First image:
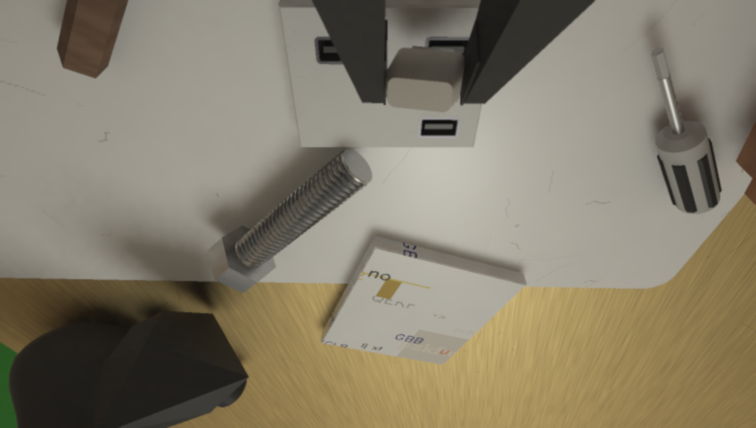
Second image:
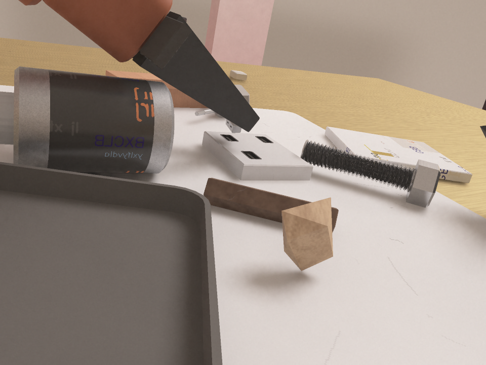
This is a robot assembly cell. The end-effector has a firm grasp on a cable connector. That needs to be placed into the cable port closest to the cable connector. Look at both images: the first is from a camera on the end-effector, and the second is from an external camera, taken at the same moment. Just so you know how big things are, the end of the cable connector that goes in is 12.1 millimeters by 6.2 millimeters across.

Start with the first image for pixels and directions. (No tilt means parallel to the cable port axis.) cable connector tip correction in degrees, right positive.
-10

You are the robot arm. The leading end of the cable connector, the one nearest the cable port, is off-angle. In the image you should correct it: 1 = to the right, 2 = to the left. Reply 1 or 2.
2

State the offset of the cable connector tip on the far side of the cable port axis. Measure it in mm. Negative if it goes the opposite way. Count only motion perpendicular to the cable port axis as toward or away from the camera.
-3.4

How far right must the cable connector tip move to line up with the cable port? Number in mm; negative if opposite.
5.0

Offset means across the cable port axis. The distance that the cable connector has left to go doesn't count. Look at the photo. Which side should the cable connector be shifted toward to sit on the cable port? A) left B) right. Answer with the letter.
B

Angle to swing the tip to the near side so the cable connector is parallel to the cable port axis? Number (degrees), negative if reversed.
10

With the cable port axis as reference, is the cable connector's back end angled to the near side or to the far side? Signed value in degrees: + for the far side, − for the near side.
-10

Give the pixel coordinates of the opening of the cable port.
(448, 51)

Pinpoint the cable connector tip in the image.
(432, 58)

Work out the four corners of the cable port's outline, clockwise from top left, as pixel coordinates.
(428, 40), (470, 40), (467, 61), (426, 61)

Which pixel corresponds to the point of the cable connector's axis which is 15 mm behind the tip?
(425, 76)

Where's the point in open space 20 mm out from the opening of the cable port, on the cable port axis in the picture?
(457, 82)

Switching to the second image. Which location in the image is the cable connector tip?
(233, 128)

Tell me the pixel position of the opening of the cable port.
(229, 137)

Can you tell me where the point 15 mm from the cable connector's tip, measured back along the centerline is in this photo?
(236, 107)

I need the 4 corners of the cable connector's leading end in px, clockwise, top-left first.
(225, 124), (233, 123), (240, 132), (232, 133)

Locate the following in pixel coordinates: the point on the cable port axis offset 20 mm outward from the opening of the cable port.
(234, 109)

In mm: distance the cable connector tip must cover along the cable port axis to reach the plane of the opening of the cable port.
8.4 mm

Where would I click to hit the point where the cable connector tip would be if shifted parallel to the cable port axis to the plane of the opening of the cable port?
(230, 140)

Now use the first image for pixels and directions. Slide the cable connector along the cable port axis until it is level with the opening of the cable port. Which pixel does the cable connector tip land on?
(429, 45)

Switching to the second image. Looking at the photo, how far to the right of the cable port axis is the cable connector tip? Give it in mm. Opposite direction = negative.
1.3

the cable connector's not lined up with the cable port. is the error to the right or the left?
to the right
